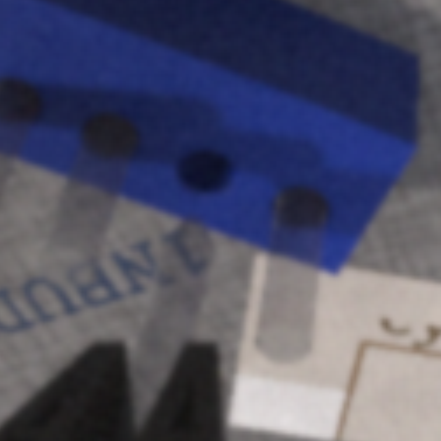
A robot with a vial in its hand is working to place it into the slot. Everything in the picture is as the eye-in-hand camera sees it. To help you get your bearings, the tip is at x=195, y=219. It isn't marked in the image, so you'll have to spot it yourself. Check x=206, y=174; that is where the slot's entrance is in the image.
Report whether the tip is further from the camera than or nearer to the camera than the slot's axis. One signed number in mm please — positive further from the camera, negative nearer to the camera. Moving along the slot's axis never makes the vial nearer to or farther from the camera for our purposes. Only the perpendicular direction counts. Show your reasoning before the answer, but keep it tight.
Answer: Tip at x=195, y=219, slot at x=206, y=174
Gap along the axis ≈ 11.7 mm
Pushed straight in, it lands at x=205, y=174
Its miss has a component of 0.1 px nearer to the camera
Scale that way ≈ 4.78 px/mm
Offset = 0.1 / 4.78 = 0.0 mm
=> 0.0
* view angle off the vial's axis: 41°
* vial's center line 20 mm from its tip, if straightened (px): x=175, y=307
